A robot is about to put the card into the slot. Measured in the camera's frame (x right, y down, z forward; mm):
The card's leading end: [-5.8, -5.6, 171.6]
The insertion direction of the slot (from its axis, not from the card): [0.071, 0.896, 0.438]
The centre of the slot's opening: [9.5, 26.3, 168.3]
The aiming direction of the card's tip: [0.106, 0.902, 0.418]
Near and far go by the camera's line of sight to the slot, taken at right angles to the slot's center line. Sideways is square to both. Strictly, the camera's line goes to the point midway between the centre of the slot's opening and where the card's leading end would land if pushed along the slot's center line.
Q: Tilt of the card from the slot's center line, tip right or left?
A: Right
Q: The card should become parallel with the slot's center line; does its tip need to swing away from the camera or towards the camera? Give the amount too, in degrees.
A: Away, 1°
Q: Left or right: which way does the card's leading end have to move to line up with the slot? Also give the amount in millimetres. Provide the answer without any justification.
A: Right, 12.8 mm
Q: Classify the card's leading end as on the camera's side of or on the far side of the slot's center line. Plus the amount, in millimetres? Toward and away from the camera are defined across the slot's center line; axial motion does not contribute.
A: Far side, 17.3 mm
